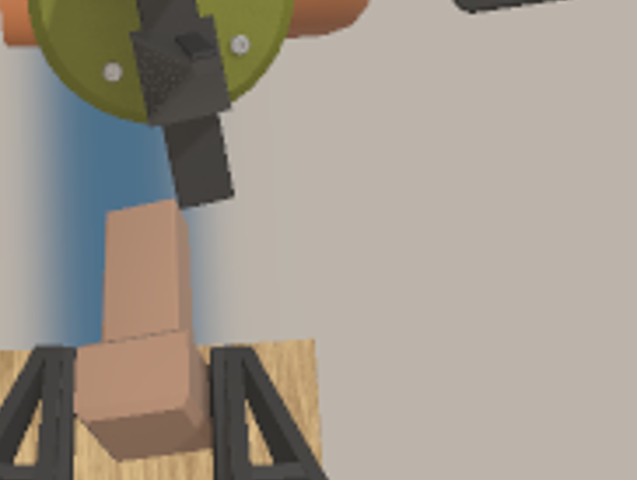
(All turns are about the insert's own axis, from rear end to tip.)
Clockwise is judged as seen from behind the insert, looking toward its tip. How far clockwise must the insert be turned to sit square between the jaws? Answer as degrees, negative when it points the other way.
18
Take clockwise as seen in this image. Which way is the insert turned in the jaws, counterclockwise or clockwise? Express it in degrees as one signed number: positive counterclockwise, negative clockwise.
18
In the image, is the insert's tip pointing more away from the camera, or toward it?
away
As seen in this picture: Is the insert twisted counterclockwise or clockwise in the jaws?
counterclockwise
